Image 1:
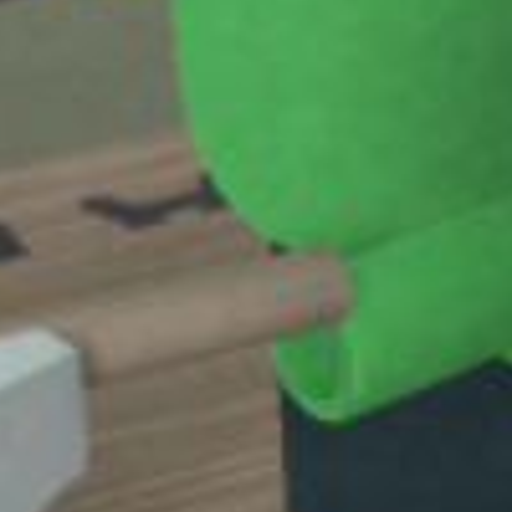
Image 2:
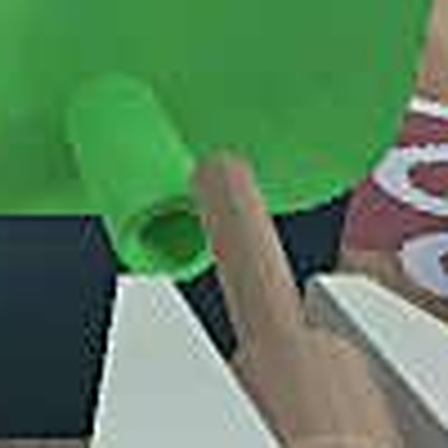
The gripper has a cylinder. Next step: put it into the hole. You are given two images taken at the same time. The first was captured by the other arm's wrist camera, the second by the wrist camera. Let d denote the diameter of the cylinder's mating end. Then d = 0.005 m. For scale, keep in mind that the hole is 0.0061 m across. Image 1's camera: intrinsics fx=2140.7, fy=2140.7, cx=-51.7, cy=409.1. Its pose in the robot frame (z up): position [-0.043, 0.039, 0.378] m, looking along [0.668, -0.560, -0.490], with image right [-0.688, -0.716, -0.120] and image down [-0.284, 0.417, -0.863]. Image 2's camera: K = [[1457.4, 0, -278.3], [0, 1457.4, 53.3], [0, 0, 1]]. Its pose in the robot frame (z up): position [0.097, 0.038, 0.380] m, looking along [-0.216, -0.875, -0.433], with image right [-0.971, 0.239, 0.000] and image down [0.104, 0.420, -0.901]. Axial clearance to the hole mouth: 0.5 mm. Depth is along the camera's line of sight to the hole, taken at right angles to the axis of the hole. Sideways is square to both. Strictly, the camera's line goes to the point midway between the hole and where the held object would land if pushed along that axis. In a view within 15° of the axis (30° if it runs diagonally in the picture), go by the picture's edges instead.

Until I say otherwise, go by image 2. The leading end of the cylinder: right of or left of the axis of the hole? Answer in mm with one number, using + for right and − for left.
+6.0

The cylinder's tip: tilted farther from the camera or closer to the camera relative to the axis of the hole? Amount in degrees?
farther, 7 deg

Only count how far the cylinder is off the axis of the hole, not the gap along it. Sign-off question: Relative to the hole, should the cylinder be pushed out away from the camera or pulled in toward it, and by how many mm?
Out away from the camera, 3.9 mm

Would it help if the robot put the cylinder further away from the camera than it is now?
Yes

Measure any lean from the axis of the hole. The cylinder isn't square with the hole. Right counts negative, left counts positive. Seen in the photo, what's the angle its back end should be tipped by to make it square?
-6°

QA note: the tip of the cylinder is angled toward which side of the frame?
Right
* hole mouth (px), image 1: (309, 355)
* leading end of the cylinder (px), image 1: (329, 284)
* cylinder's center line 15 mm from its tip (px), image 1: (107, 339)
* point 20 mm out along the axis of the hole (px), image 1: (46, 464)
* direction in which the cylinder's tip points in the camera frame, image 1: [0.93, -0.24, 0.28]
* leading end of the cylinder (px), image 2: (221, 179)
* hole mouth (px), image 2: (173, 240)
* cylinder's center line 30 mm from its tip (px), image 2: (294, 391)
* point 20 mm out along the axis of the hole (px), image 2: (248, 388)
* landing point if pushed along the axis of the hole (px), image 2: (219, 175)
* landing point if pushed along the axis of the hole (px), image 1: (336, 281)
